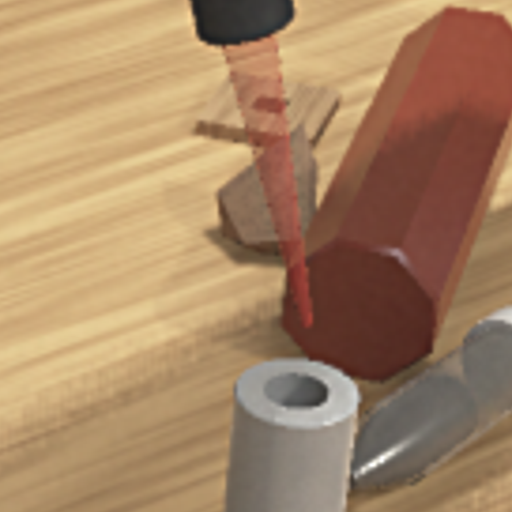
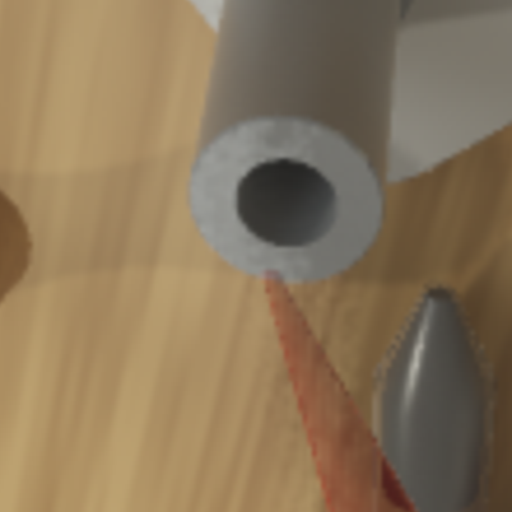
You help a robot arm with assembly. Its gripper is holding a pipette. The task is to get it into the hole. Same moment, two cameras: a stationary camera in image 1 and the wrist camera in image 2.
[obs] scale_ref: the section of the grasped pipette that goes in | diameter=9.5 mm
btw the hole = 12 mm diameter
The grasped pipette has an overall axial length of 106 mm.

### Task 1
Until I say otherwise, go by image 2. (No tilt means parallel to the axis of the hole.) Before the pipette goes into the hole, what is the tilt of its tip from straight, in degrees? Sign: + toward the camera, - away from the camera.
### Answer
-5°
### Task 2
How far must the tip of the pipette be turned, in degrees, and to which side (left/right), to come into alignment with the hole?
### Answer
17 degrees, right
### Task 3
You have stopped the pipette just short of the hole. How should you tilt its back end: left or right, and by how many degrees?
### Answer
Left, 17°
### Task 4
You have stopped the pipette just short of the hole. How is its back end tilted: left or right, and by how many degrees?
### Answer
Right, 17°
